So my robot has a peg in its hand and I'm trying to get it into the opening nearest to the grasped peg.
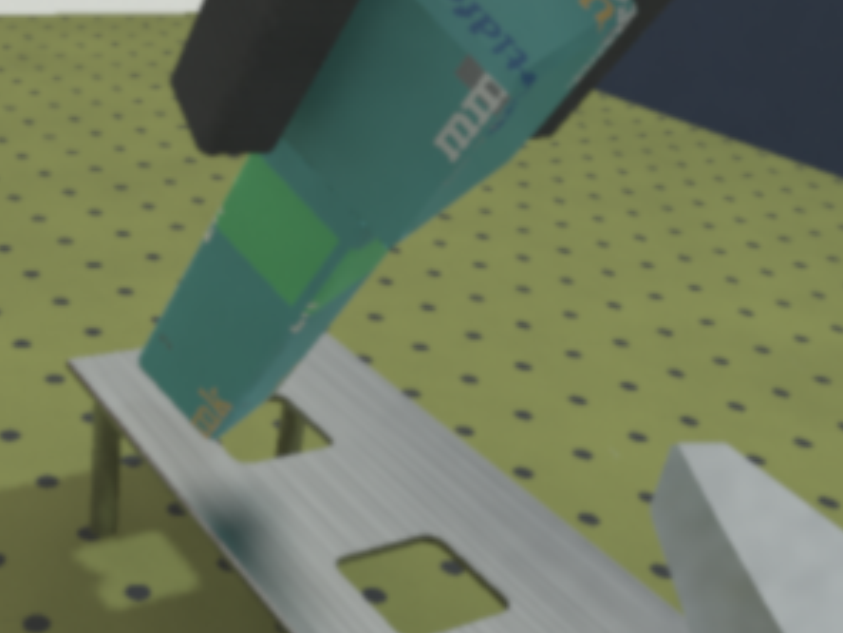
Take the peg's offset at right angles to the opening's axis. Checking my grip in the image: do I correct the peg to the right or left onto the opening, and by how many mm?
Right, 8.6 mm
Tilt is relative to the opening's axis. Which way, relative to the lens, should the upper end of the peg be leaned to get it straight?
Away from the lens
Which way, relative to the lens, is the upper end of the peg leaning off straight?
Toward the lens
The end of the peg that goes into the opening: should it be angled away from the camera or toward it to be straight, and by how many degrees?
Toward the camera, 29°
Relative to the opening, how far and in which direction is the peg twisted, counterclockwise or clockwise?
It's twisted 24° counterclockwise.
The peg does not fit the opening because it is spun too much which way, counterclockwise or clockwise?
counterclockwise
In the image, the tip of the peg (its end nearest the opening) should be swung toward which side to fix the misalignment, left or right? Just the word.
right
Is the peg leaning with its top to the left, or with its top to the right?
Top to the right
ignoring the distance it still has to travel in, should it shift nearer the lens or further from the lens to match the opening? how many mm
further from the lens, 6.8 mm
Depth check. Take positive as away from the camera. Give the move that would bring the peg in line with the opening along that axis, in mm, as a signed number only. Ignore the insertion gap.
+6.8
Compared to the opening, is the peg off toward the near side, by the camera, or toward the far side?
Toward the near side, 6.8 mm.
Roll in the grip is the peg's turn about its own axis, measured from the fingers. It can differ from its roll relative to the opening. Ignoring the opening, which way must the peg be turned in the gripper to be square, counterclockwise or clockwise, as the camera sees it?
It must be turned clockwise in the gripper.
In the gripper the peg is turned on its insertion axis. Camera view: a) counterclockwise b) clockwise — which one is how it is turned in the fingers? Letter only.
a
